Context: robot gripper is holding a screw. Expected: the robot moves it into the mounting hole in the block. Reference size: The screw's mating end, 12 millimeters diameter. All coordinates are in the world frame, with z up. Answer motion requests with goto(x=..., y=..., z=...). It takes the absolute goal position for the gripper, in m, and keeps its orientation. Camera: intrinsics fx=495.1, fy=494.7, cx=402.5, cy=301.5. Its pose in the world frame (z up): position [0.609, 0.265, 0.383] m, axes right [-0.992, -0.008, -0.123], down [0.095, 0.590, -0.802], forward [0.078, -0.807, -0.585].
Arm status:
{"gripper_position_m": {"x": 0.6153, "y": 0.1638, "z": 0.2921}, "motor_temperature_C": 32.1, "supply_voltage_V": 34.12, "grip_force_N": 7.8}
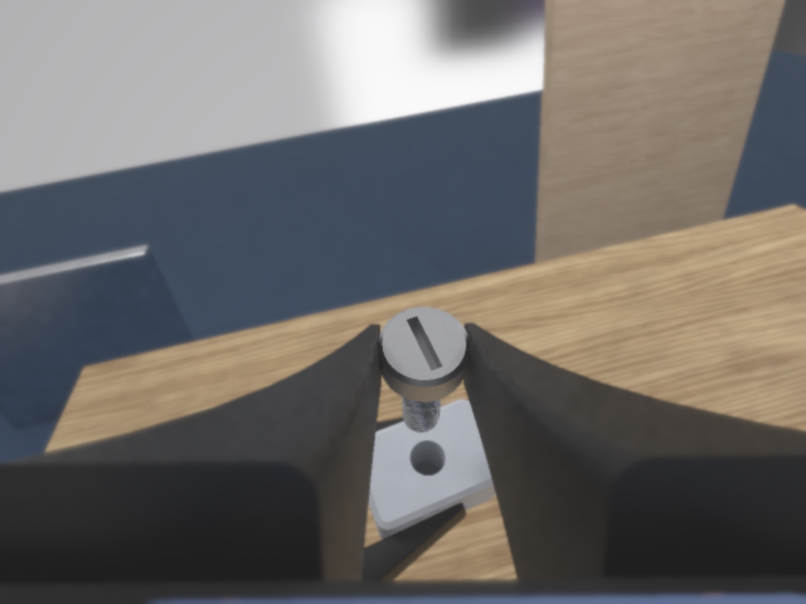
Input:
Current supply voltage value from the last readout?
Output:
34.12 V

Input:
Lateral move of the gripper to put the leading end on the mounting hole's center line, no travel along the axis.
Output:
goto(x=0.6126, y=0.1682, z=0.2903)

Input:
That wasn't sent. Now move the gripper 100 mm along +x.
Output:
goto(x=0.7153, y=0.1638, z=0.2921)
